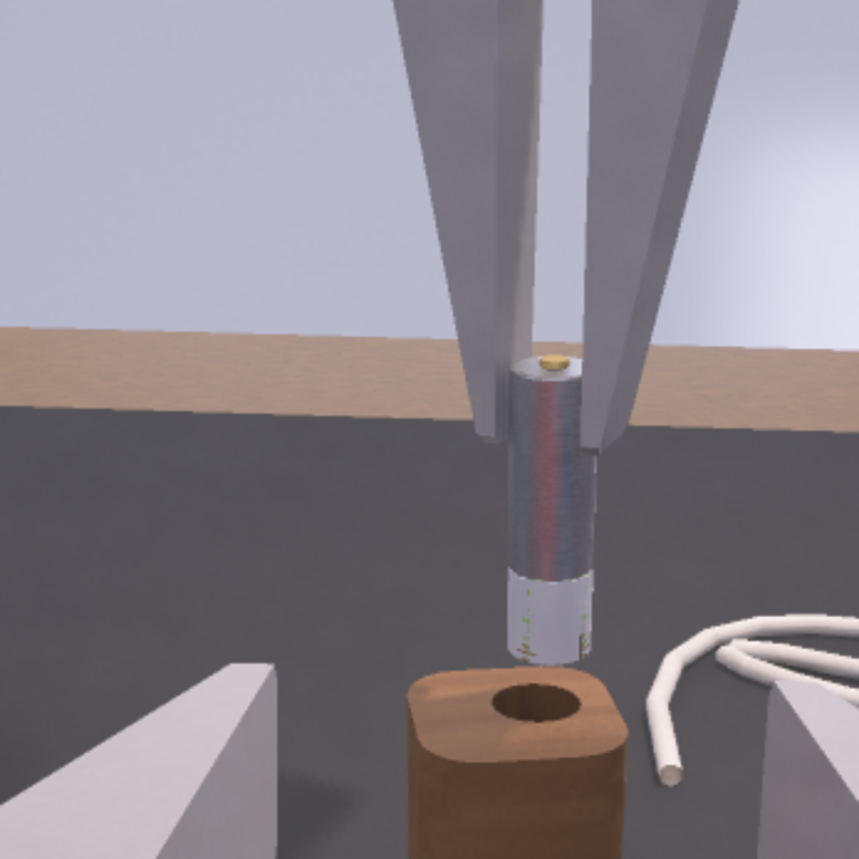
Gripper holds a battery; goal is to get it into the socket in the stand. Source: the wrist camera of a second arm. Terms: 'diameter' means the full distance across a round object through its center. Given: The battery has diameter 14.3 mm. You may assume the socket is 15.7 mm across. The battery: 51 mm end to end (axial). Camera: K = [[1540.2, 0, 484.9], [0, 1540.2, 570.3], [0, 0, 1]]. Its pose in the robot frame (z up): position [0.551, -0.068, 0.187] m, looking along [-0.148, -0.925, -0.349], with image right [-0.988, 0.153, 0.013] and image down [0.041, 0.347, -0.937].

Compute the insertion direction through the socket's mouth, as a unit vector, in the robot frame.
[0.00, 0.00, -1.00]

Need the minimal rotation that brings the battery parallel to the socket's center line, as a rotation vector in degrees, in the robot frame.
[2, -1, 0]

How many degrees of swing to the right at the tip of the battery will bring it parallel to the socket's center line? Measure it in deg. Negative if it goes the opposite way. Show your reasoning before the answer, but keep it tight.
Tip at x=548, y=648
50 mm back along its center line: x=554, y=366
If it were straight, that would be at x=557, y=363
The difference has a component of 3.0 px to the left
At about 6.23 px/mm, that's 3.0 / 6.23 = 0.5 mm
Its top leans asin(0.5 / 50) = 1° that way, so its tip points to the right
Final answer: -1

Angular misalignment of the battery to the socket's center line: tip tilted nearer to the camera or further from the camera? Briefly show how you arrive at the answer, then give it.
Tip at x=548, y=648
50 mm back along its center line: x=554, y=366
If it were straight, that would be at x=557, y=363
The difference has a component of 2.9 px nearer to the camera
At about 1.39 px/mm, that's 2.9 / 1.39 = 2.1 mm
Its top leans asin(2.1 / 50) = 2° that way, so its tip points further from the camera
Final answer: Further

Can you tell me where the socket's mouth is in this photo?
x=536, y=702

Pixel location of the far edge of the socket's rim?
x=537, y=683

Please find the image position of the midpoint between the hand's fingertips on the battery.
x=553, y=438

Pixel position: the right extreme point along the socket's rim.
x=581, y=703

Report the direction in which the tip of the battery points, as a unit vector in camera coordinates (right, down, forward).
[0.00, 0.92, 0.39]

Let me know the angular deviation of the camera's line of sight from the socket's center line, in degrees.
65°

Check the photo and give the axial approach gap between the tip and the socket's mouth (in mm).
9.9 mm

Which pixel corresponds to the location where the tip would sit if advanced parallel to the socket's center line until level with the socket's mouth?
x=547, y=700
